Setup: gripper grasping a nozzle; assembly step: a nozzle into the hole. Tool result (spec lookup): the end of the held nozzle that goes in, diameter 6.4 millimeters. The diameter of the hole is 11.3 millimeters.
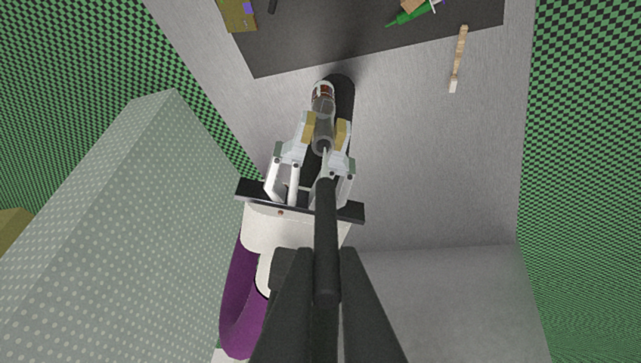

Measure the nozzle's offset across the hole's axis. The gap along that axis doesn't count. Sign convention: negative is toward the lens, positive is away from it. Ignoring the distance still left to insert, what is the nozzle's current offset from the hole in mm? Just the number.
-1.7
